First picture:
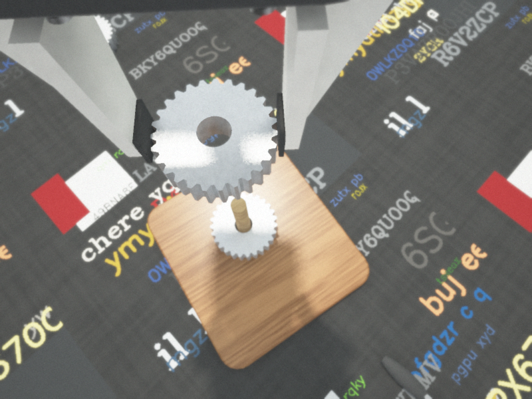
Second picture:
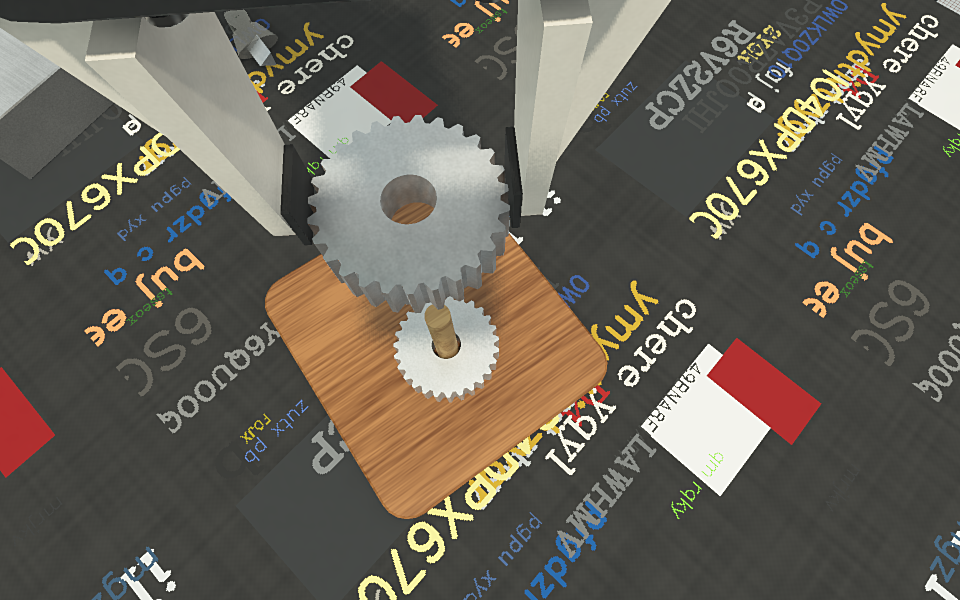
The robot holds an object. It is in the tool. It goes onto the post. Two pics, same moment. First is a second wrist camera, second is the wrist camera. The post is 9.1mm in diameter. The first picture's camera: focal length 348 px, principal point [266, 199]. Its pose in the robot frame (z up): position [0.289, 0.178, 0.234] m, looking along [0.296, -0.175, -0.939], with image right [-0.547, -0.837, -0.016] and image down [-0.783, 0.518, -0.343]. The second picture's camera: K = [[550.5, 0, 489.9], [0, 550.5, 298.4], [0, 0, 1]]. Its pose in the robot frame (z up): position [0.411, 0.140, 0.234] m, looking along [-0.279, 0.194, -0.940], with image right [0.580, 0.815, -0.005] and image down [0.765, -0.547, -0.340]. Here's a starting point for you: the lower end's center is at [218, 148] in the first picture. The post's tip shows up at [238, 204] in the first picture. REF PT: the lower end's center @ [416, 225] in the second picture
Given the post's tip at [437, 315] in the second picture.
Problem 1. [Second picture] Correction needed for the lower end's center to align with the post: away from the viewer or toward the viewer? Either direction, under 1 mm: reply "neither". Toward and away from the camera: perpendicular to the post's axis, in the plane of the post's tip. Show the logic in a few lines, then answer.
The second picture: lower end at [416, 225], post at [437, 315]
The first picture: lower end at [218, 148], post at [238, 204]
Let g be the gap along the axis, d the offset away from the second picture's camera, and s the offset to the right in the second picture
s ≈ 1.4 mm
In the second picture it looks 21.6 mm out along the axis: 0.33 g + 0.95 d - 0.01 s = 21.6
In the first picture it looks 22.0 mm out along the axis: 0.34 g - 0.94 d + 0.02 s = 22.0
Solving: g = 65.1 mm, d = 0.2 mm
Final answer: neither
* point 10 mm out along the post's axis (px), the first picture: [236, 198]
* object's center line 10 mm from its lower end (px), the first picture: [214, 134]
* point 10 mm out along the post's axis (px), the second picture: [434, 306]
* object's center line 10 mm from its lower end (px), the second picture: [409, 203]
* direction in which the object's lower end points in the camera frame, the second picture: [0.01, 0.34, 0.94]
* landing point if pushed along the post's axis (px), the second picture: [441, 313]
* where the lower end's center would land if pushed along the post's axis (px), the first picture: [235, 205]

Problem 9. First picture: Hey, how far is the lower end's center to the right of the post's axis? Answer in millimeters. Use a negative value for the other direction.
-1.4

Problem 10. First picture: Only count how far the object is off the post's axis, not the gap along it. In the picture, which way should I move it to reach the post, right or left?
right
